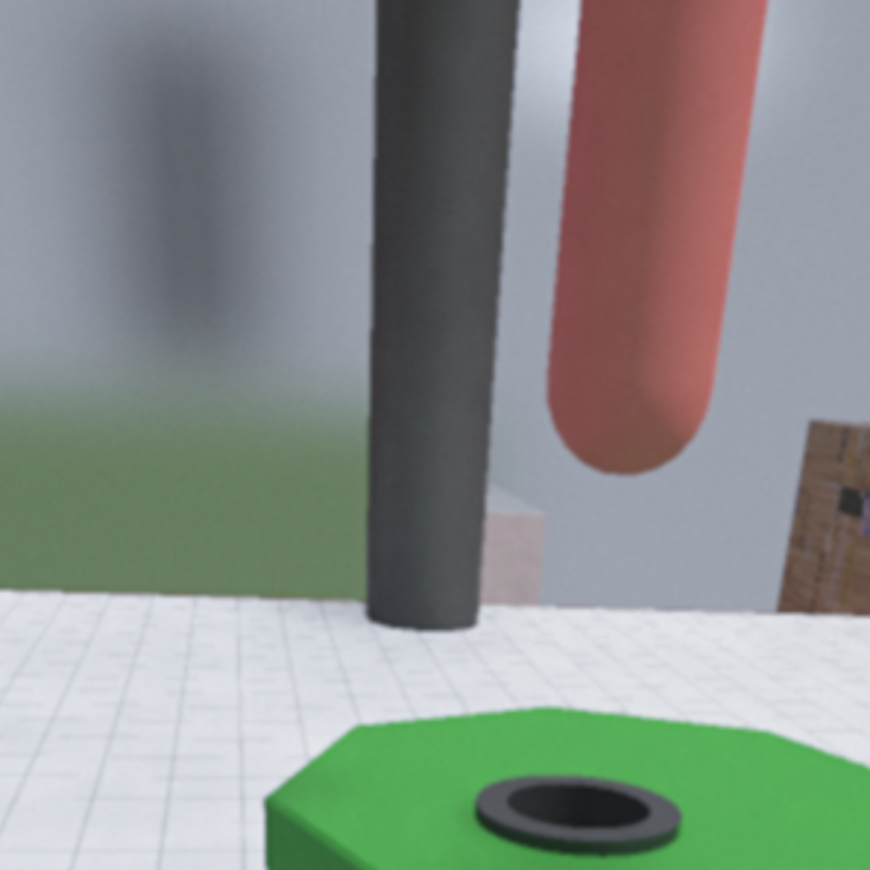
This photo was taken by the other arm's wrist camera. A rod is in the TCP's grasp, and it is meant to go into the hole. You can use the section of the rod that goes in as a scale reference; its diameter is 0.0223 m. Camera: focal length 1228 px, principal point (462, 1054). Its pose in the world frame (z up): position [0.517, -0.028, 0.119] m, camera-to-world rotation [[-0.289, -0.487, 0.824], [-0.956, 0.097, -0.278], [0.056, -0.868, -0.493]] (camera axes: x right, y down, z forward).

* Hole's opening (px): (578, 805)
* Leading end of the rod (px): (618, 475)
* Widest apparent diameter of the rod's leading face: 32 px
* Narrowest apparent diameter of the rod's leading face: 1 px
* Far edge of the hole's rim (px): (580, 783)
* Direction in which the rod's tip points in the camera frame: [-0.07, 0.89, 0.45]
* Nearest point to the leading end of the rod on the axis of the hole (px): (613, 475)
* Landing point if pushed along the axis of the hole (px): (583, 801)
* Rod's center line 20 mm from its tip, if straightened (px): (637, 305)
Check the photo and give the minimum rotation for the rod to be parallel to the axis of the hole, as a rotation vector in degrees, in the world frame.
[-2, -3, 0]
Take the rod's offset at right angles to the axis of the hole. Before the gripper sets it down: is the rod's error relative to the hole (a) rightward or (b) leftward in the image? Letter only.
a
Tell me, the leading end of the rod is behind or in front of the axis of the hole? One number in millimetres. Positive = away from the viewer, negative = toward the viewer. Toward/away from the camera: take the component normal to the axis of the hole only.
1.9
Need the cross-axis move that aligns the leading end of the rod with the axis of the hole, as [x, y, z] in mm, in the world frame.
[-1.4, 1.4, 0.0]
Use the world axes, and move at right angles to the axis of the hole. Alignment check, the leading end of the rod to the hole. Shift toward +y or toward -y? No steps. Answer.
+y
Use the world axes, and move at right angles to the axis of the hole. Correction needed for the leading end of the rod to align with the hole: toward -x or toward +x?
-x
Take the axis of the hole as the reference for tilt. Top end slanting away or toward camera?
away
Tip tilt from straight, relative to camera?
3° toward the camera.
